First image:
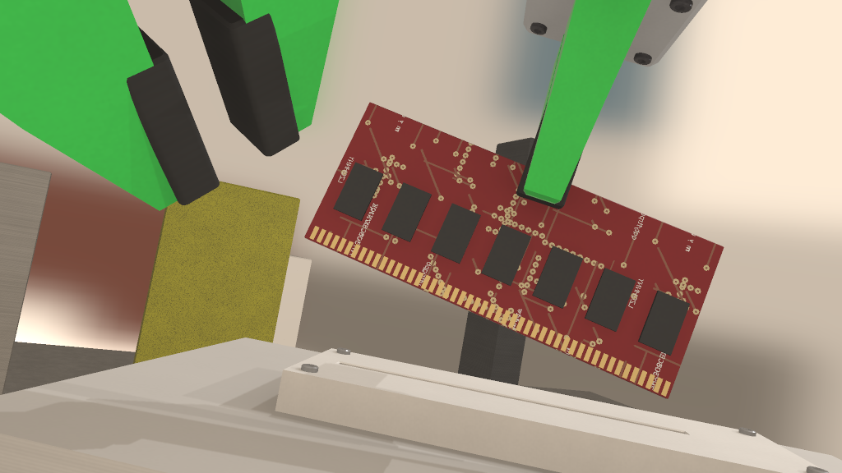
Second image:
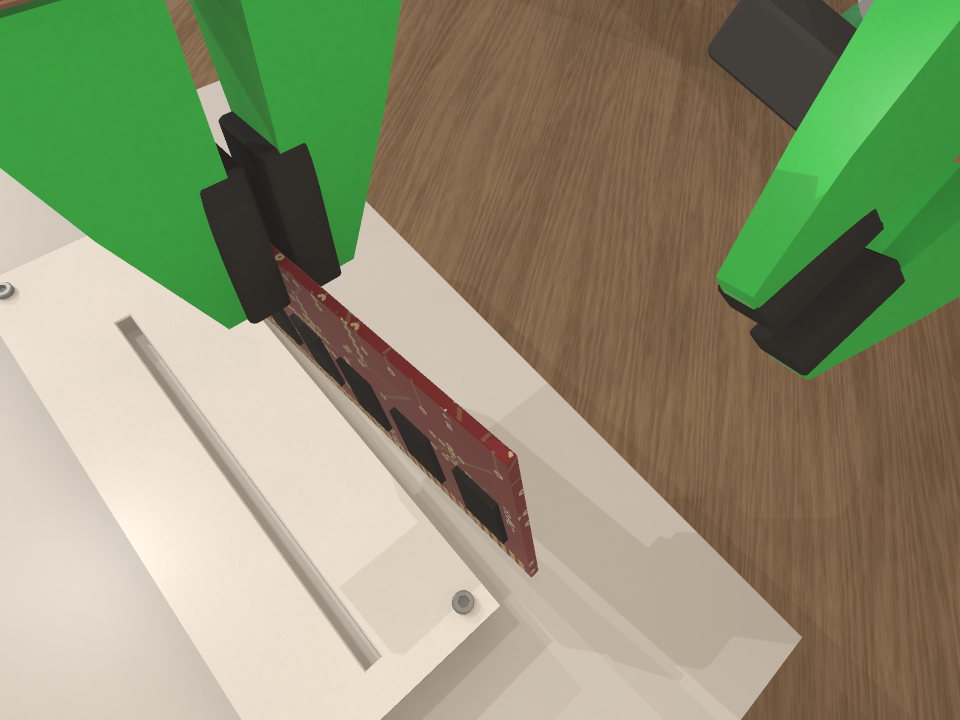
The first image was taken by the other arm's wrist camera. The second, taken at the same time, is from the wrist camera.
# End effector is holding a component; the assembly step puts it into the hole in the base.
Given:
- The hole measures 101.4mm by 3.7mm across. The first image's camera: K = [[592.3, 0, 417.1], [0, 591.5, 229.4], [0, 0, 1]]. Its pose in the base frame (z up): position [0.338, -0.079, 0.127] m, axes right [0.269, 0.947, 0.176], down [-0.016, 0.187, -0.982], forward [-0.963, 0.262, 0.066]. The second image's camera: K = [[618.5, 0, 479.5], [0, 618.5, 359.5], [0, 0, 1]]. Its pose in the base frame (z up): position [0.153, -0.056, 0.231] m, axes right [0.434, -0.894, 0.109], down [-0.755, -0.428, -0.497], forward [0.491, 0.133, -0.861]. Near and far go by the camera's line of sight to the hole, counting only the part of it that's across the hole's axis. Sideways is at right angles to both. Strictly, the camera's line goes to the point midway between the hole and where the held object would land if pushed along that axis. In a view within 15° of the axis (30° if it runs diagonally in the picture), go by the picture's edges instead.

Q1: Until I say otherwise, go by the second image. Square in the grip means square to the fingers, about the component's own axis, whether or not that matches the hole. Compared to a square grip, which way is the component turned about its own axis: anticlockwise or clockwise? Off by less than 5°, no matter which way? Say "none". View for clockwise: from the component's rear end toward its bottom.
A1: none
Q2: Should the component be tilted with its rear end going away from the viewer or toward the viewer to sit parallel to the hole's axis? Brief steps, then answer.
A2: Bottom at [353, 397]
30 mm back along its center line: [297, 298]
If it were straight, that would be at [340, 312]
The difference has a component of 31.0 px away from the viewer
At about 5.28 px/mm, that's 31.0 / 5.28 = 5.9 mm
Its rear end leans asin(5.9 / 30) = 11° that way, so its bottom points toward the viewer
Answer: toward
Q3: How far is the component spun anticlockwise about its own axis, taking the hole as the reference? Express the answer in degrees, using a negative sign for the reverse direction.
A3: 2
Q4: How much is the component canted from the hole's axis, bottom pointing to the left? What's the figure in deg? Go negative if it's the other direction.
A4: -10
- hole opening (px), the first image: [506, 396]
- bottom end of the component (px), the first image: [478, 315]
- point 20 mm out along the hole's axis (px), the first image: [517, 328]
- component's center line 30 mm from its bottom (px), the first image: [524, 209]
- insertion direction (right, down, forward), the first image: [-0.18, 0.98, -0.07]
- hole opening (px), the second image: [233, 471]
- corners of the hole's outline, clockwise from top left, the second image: [116, 324], [131, 317], [379, 653], [363, 667]
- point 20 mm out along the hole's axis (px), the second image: [209, 436]
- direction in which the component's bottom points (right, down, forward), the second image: [0.13, 0.58, 0.81]
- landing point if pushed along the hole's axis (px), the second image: [360, 441]
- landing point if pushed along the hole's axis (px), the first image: [463, 406]
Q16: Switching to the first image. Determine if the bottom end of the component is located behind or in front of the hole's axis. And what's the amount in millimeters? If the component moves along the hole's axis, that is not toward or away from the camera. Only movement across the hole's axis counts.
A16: in front, 25.8 mm
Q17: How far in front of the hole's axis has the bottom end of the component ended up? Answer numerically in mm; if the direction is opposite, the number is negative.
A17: 25.8
